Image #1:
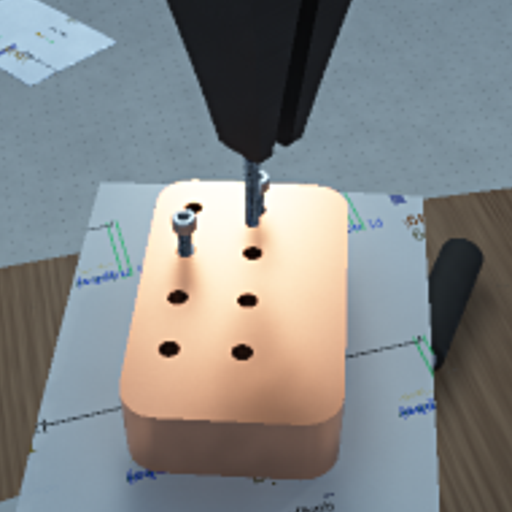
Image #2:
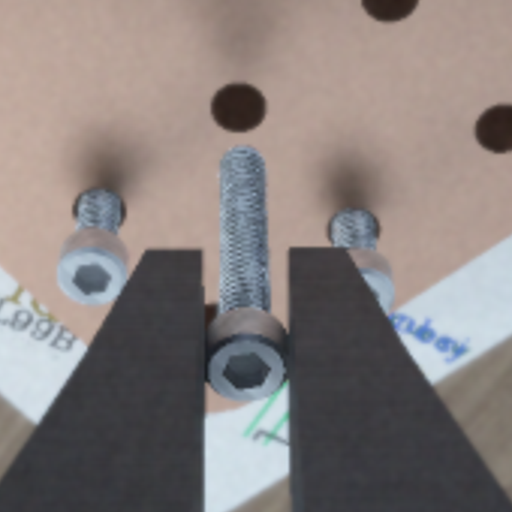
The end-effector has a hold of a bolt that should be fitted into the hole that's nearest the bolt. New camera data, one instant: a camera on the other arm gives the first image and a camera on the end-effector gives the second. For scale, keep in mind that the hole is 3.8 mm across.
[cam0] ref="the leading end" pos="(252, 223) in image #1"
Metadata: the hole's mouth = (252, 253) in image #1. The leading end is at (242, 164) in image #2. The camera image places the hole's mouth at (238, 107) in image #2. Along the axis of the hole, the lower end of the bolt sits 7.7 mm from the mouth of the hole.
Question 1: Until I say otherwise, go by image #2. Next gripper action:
It's lined up and straight, so guide it straight in.
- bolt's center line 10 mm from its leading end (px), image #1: (252, 180)
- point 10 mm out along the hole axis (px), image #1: (252, 212)
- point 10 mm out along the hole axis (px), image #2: (239, 186)
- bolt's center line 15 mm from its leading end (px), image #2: (245, 299)
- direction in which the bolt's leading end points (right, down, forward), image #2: [0.00, -0.61, 0.79]
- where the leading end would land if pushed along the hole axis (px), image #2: (242, 105)
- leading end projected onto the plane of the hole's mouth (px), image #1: (252, 254)
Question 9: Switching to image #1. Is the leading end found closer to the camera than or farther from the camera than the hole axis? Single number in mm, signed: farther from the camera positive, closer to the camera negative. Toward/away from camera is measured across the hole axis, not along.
-0.3
